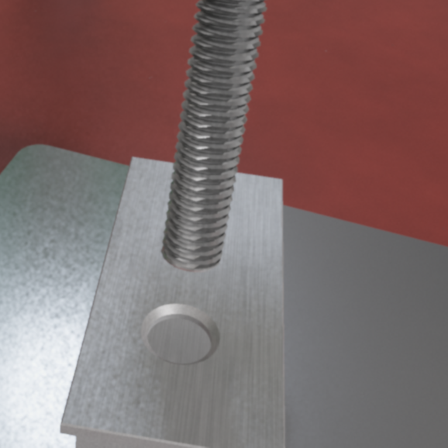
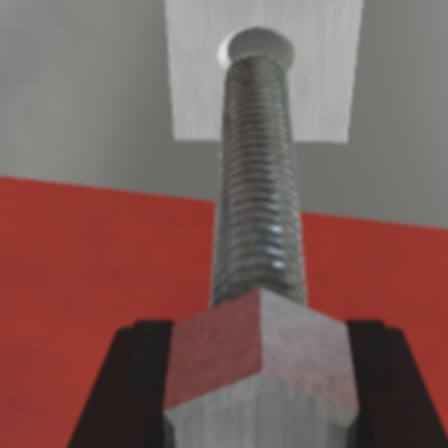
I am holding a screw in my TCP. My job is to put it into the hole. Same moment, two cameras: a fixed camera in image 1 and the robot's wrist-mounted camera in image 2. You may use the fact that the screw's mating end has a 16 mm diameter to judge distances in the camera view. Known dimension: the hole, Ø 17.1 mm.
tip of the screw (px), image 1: (190, 256)
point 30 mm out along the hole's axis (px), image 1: (194, 248)
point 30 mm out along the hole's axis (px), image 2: (256, 133)
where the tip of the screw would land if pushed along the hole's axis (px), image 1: (182, 309)
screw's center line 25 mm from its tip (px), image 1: (204, 170)

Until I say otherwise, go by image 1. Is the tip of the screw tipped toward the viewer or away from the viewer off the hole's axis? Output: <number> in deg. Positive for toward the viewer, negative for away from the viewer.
9.9

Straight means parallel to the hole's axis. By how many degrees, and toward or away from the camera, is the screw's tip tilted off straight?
9.9 degrees, toward the camera.
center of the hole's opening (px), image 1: (180, 333)
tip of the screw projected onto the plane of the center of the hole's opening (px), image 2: (256, 31)
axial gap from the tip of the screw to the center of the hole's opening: 19.5 mm
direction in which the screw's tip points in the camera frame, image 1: [-0.12, 0.90, 0.42]
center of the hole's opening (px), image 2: (256, 55)
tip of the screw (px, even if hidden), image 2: (256, 78)

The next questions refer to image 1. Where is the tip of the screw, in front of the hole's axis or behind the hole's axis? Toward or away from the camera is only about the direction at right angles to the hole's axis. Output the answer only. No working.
behind
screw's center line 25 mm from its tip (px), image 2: (256, 137)

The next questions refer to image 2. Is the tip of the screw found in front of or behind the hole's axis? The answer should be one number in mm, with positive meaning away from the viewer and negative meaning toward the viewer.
-8.6

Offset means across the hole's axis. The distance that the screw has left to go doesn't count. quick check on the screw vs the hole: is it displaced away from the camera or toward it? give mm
toward the camera, 8.6 mm
